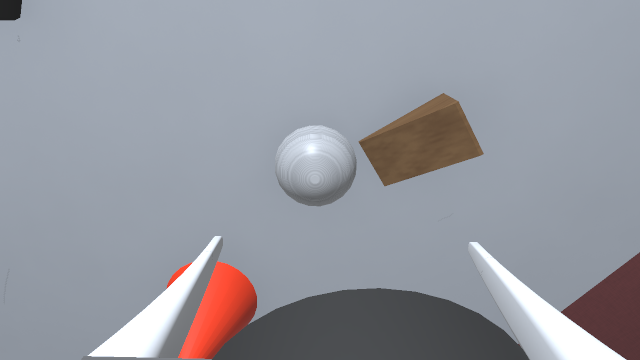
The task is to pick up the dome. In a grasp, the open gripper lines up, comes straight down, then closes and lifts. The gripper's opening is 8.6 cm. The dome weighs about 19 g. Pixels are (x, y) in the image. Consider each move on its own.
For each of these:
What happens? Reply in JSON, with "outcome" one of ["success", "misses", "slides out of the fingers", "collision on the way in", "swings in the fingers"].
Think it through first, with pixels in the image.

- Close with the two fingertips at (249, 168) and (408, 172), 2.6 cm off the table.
Way in: clear.
Between the pads: nothing. They close 0.2 cm short of it.
Answer: {"outcome": "misses"}

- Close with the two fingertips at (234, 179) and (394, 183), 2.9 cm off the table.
Way in: clear.
Between the pads: nothing. They close 0.4 cm short of it.
Answer: {"outcome": "misses"}
